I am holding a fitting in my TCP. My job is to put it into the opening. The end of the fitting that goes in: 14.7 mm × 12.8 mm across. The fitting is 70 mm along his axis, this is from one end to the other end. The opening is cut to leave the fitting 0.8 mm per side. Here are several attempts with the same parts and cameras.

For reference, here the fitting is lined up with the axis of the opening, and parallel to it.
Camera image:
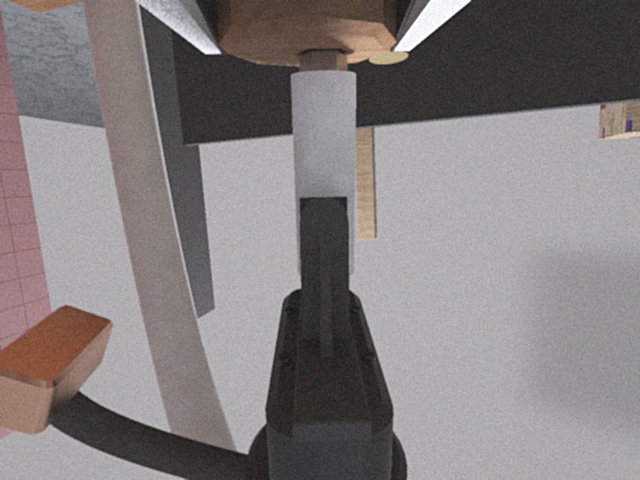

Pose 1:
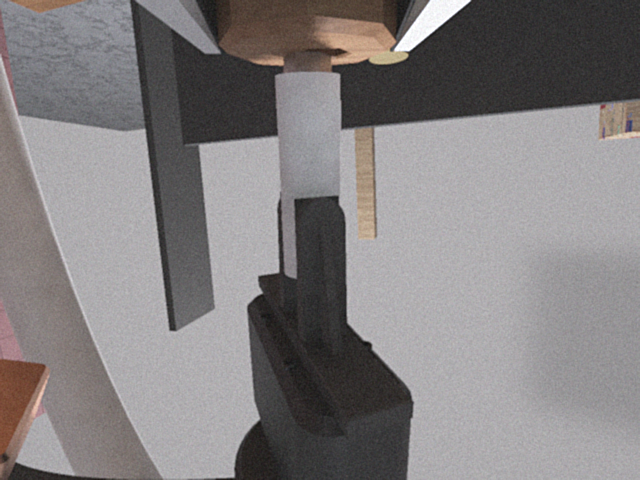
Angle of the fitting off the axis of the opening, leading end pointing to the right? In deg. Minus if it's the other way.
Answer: -0.1

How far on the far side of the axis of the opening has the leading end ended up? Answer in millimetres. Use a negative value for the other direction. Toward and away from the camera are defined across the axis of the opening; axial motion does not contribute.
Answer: 0.1

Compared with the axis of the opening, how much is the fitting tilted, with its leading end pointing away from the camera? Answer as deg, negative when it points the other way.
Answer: -1.0

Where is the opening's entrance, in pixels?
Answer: (323, 54)

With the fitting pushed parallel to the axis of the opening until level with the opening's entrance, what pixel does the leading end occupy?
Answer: (307, 54)

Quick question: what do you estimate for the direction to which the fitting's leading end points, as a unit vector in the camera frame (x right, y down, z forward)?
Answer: [-0.02, -0.95, -0.30]

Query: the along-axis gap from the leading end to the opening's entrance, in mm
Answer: 0.3 mm

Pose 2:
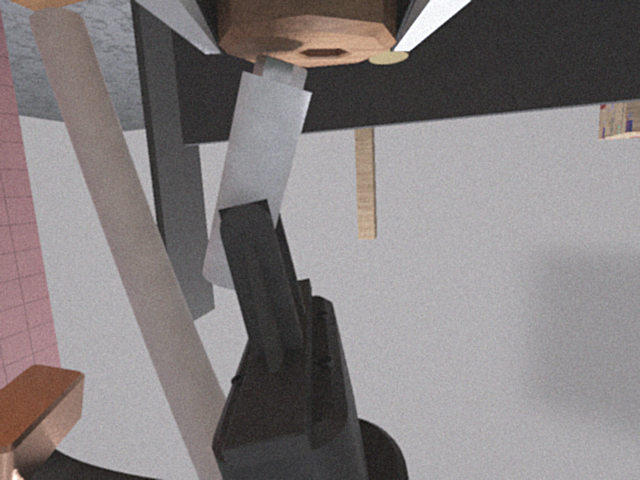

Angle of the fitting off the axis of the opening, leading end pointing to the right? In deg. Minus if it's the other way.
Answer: 17.3

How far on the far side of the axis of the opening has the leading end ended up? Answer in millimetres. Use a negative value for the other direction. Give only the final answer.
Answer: -9.4

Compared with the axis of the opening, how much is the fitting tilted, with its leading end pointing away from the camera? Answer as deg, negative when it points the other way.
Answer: -5.0

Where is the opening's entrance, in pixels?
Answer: (323, 54)

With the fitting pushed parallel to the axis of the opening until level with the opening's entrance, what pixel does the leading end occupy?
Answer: (281, 47)

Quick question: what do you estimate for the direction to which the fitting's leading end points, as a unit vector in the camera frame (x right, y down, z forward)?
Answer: [0.28, -0.90, -0.34]

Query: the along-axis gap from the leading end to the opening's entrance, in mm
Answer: 3.6 mm
